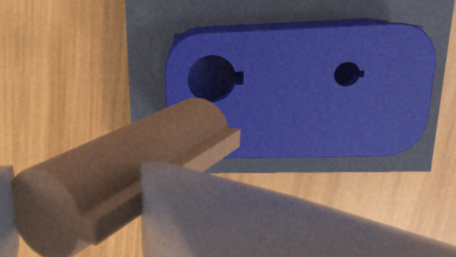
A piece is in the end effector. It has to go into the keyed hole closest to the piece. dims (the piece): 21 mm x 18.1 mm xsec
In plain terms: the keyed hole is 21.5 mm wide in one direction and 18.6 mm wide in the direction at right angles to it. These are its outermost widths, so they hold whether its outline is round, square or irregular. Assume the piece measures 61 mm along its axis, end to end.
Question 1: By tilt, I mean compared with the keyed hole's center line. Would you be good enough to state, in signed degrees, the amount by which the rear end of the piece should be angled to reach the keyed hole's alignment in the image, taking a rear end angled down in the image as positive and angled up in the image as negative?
-2°
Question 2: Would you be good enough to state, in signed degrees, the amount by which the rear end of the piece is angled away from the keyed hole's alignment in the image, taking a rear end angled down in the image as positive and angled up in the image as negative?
+2°
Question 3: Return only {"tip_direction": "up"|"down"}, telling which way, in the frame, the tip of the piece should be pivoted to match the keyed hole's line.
{"tip_direction": "down"}
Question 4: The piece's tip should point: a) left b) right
a
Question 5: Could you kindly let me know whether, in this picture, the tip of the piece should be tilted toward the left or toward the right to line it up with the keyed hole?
The tip should be tilted toward the left.
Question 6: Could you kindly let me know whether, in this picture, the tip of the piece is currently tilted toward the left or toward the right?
The tip is tilted toward the right.
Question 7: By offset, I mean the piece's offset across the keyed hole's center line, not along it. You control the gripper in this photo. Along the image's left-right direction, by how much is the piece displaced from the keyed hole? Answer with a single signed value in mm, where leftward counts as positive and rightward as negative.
+6.5 mm
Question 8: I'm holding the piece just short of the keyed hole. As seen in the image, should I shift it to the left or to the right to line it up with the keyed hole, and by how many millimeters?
To the right, 6.5 mm
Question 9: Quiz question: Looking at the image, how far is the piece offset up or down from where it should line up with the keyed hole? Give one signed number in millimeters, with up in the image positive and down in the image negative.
-2.6 mm
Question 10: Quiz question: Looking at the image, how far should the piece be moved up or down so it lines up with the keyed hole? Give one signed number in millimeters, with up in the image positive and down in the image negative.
+2.6 mm
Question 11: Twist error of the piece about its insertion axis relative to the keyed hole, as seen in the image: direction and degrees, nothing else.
clockwise 2°
